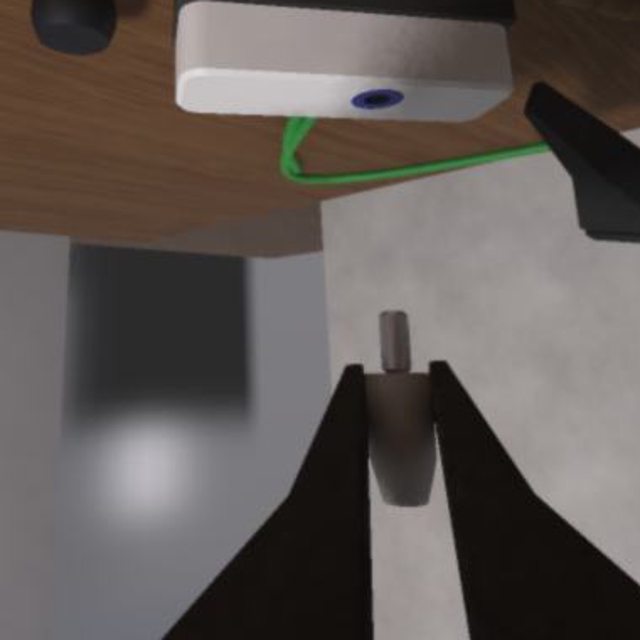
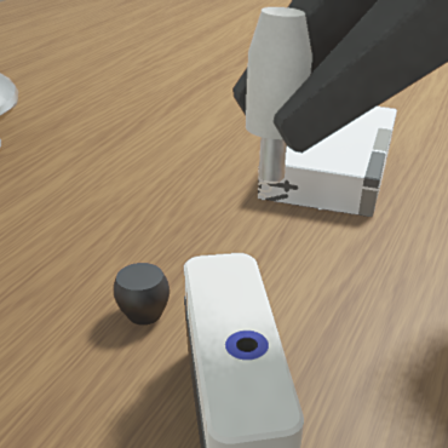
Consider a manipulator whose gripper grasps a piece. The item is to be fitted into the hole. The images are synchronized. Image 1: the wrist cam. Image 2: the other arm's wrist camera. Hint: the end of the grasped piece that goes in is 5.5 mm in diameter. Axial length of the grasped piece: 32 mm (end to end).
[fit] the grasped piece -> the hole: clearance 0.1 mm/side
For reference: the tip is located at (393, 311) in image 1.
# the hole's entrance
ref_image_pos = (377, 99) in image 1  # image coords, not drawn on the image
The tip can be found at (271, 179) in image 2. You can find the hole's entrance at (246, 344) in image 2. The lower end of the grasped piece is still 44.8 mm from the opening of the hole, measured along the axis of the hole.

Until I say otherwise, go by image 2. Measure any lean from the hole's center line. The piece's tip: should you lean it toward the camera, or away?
away

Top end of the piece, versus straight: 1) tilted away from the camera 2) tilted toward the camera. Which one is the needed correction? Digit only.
2

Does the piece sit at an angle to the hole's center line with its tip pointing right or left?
Left

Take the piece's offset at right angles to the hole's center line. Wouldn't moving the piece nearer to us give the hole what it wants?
Yes

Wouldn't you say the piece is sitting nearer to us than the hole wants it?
No
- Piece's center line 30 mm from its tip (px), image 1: (405, 489)
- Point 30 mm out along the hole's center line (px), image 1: (389, 237)
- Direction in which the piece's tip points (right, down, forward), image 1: [-0.01, -0.95, 0.30]
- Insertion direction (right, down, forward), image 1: [-0.04, -0.96, 0.26]
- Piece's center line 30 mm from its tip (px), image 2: (282, 23)
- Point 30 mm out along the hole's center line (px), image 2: (248, 247)
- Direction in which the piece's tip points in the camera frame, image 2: [-0.07, 0.78, 0.62]
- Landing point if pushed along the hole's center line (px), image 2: (264, 335)
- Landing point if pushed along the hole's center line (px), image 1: (373, 89)
